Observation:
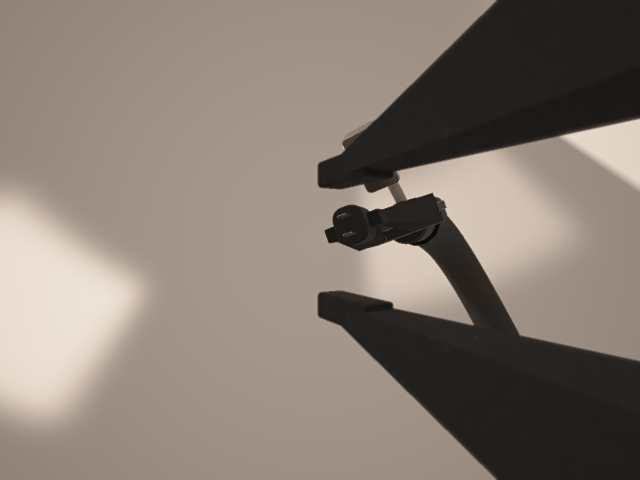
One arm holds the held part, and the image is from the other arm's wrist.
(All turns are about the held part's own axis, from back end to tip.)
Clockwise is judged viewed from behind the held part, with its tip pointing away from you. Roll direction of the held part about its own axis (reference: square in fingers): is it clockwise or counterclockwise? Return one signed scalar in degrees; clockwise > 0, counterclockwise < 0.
-2
